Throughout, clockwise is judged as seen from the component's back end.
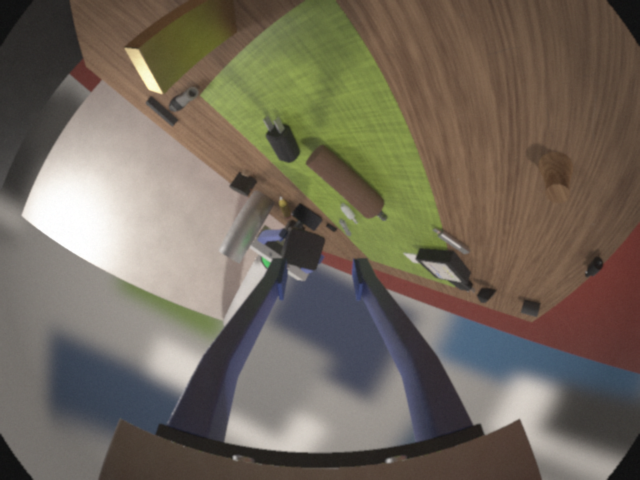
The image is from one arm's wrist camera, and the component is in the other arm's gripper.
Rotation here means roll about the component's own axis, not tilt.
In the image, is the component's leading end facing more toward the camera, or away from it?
toward

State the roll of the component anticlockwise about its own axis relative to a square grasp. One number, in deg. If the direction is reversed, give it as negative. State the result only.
-19
